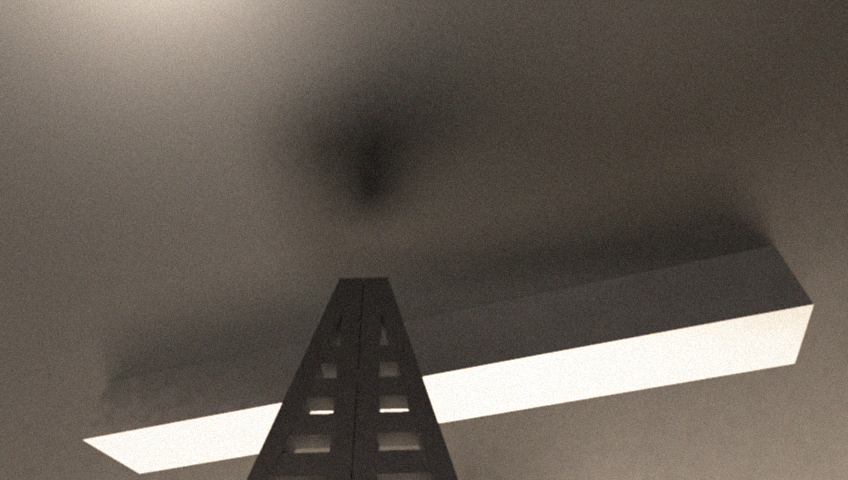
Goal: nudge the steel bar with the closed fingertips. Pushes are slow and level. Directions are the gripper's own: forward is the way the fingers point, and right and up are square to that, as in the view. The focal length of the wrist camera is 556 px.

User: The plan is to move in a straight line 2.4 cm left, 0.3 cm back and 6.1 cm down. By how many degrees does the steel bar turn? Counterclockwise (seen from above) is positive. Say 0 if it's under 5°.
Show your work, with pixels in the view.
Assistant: The push goes from (364, 283) to (292, 428).
In the view, it goes mostly down.
The center of mass is at (416, 374). Projected to the push's height, it's at (416, 384).
The push's line passes left of the center of mass.
Pushing down, left of the center of mass, turns it counterclockwise.
Answer: 15

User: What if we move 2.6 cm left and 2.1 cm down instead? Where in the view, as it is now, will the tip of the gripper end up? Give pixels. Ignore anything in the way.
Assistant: (256, 342)

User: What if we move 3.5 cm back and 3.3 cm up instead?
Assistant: (327, 355)

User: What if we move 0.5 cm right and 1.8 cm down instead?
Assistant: (391, 332)

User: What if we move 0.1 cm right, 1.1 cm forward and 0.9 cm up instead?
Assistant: (366, 212)

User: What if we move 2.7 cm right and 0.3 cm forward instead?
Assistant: (497, 269)

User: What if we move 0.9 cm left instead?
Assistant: (319, 284)
